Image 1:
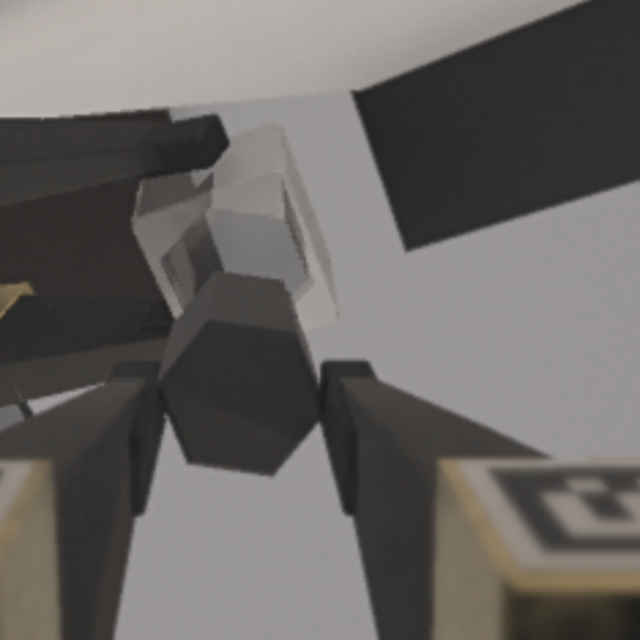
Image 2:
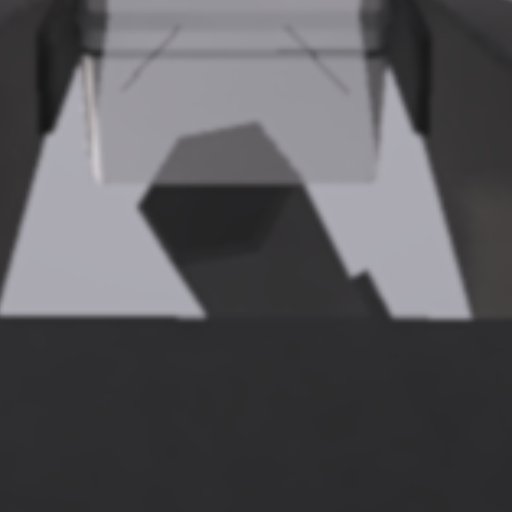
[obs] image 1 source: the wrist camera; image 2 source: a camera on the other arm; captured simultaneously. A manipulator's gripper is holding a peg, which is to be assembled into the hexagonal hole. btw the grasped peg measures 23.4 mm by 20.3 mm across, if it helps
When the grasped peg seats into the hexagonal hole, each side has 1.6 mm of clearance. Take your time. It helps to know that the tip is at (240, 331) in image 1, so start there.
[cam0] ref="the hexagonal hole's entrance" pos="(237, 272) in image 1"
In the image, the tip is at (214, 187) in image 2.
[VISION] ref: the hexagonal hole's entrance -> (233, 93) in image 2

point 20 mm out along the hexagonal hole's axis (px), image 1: (237, 328)
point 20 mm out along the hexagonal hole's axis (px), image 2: (233, 202)
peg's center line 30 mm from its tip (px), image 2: (279, 299)
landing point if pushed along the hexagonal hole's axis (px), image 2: (213, 95)
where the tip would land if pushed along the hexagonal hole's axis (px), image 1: (240, 283)
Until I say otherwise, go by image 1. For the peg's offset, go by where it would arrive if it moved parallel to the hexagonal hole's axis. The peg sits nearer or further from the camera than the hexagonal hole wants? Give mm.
Further, 2.5 mm.
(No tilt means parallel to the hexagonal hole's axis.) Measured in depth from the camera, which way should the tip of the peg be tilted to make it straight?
Toward the camera
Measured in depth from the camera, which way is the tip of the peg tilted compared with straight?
Away from the camera
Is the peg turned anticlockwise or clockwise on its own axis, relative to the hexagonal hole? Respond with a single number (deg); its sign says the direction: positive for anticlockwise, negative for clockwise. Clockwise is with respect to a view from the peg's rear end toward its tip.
+1
